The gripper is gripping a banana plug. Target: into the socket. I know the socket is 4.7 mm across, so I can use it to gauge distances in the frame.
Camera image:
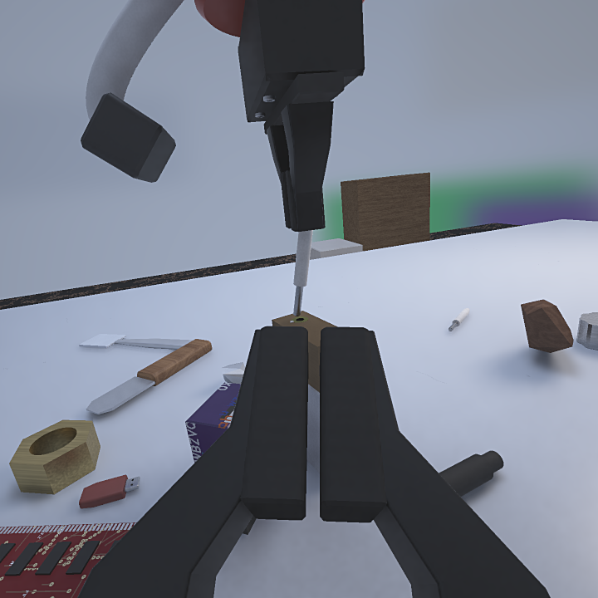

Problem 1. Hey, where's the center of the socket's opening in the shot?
[300, 319]

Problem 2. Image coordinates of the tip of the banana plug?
[296, 315]

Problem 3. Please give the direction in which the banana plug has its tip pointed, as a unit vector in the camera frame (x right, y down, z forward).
[-0.10, 0.93, 0.35]

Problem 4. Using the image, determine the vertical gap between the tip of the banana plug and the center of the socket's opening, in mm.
2.7 mm

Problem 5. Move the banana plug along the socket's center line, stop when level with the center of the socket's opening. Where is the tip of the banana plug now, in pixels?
[297, 319]

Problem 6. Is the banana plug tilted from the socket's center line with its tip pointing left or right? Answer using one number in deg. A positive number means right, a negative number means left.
-11

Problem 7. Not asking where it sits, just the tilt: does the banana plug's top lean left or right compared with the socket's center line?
Right

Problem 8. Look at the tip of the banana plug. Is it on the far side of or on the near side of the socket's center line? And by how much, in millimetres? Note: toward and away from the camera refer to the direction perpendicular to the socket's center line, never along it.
Far side, 0.1 mm

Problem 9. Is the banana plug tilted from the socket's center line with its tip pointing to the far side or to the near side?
Far side
